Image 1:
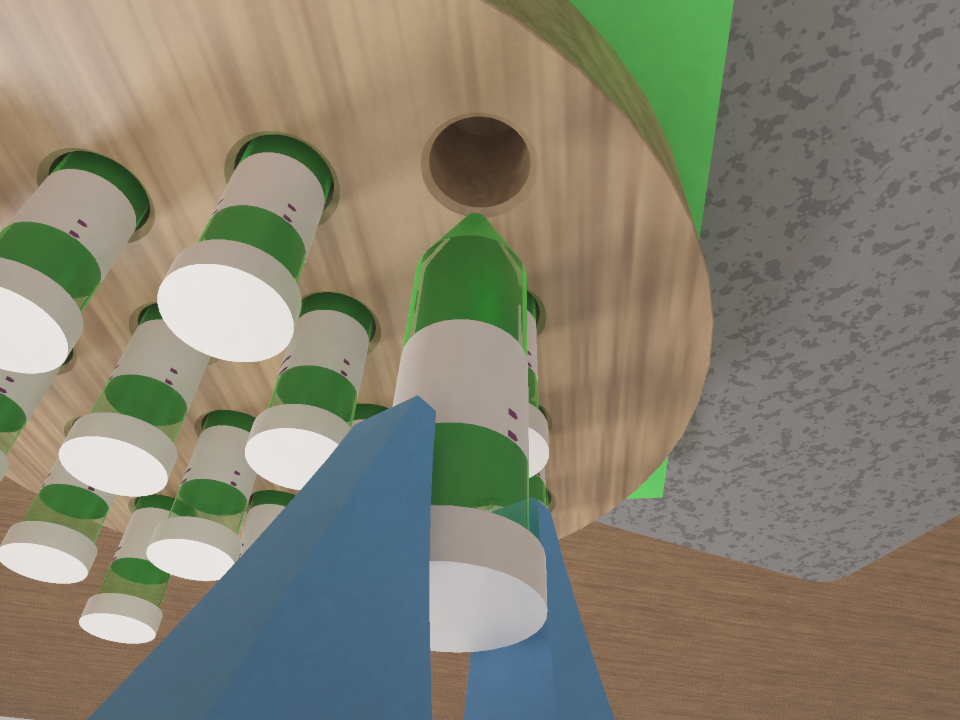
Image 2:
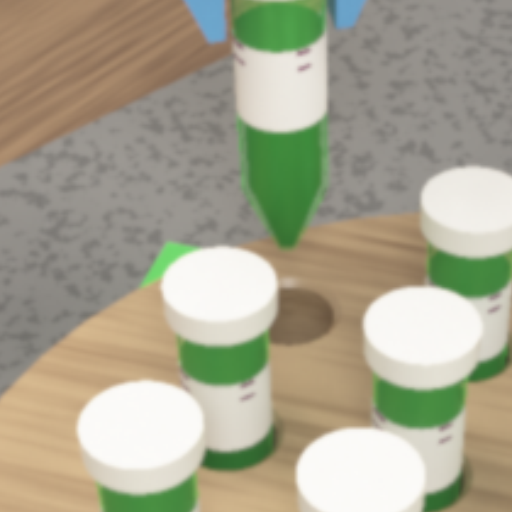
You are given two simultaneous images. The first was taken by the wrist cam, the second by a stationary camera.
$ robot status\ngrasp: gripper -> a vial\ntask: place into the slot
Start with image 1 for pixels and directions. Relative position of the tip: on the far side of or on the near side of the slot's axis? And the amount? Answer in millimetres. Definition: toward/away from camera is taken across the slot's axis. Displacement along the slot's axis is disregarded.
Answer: near side, 0.1 mm

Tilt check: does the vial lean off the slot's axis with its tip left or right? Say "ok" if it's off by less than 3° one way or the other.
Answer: ok

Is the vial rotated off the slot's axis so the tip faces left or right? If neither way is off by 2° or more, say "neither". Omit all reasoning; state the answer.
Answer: neither
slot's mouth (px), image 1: [479, 168]
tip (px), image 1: [475, 223]
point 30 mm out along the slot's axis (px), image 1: [474, 237]
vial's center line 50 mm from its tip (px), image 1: [463, 380]
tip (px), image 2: [287, 244]
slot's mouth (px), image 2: [289, 311]
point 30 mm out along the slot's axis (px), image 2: [287, 229]
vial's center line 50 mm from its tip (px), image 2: [281, 93]
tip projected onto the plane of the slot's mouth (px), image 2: [289, 311]
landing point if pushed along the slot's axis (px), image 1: [479, 168]

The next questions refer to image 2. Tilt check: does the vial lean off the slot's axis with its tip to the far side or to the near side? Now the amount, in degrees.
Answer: 0°
